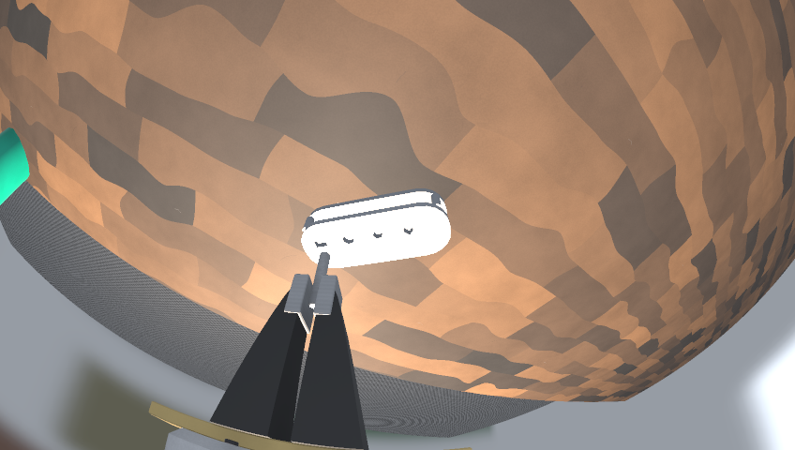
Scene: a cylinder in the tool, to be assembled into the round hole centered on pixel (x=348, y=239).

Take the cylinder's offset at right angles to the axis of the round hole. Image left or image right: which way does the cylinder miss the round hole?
Image left
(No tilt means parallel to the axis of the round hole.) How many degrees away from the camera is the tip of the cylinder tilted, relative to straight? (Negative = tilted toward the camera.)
-5.2°
